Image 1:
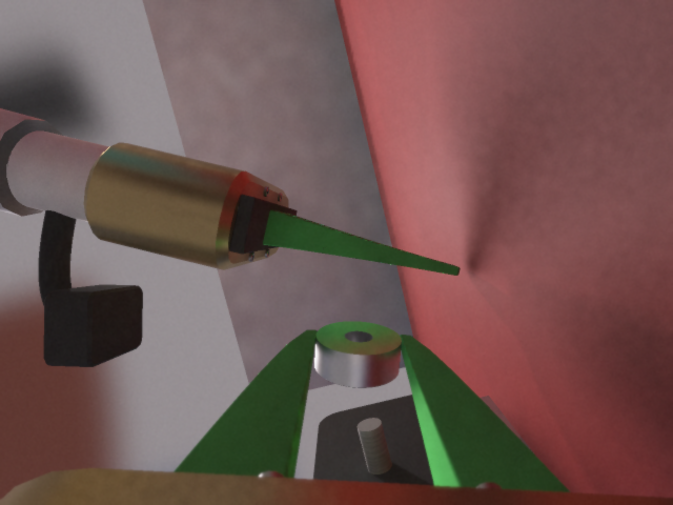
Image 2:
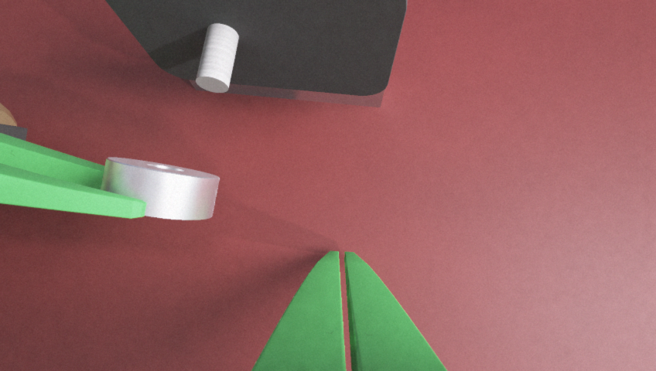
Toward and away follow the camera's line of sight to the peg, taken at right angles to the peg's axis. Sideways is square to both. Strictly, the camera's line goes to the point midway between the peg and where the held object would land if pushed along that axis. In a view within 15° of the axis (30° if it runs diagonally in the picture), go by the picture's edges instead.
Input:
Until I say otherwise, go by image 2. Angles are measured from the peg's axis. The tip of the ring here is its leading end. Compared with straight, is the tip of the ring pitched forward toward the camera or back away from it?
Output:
The tip is pitched forward toward the camera.

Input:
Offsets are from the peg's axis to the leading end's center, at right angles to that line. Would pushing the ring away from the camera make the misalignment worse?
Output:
Yes

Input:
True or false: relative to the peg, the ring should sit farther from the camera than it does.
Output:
False

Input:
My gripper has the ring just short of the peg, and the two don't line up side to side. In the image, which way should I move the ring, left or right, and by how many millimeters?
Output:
Right, 8 mm

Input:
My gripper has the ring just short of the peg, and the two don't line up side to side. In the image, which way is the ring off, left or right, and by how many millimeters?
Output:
Left, 8 mm

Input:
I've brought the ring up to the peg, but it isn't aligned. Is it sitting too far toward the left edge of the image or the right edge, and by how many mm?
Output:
The left edge, 8 mm
